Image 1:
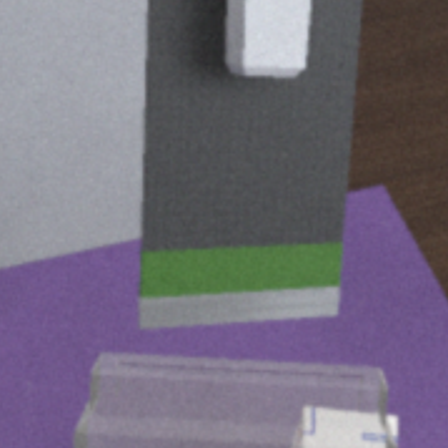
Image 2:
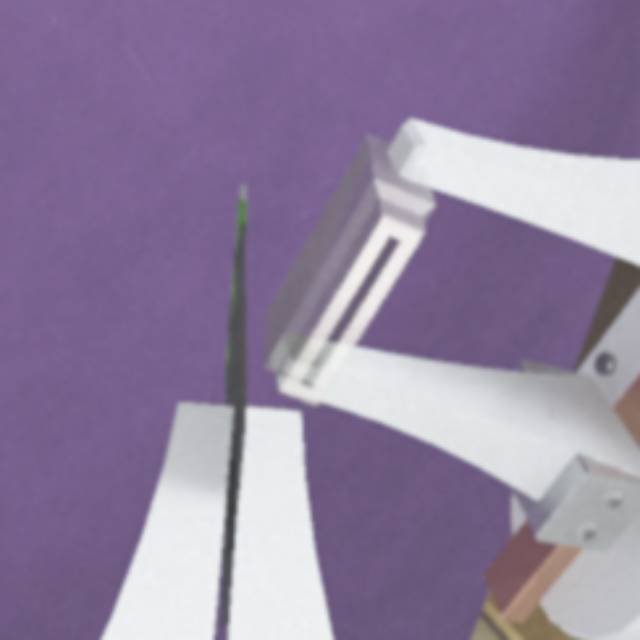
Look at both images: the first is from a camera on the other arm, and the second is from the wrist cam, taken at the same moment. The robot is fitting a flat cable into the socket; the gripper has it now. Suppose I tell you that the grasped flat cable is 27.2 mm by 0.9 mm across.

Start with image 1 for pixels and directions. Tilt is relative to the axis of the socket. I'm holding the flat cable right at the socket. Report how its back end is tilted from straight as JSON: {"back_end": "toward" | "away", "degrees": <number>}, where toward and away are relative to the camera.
{"back_end": "toward", "degrees": 2.8}
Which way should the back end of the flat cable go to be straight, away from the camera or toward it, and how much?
Away from the camera, 2.8 degrees.
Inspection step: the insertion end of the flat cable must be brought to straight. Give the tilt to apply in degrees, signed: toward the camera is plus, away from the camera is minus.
2.8°
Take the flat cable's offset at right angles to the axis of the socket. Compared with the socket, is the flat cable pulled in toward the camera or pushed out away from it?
Pushed out
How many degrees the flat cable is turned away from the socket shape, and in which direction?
20.6° counterclockwise
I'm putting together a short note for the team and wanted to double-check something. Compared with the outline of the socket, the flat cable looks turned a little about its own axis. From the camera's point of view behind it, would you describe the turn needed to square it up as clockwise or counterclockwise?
Clockwise
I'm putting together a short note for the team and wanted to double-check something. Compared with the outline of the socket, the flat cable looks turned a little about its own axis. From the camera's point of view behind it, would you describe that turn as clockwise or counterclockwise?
Counterclockwise
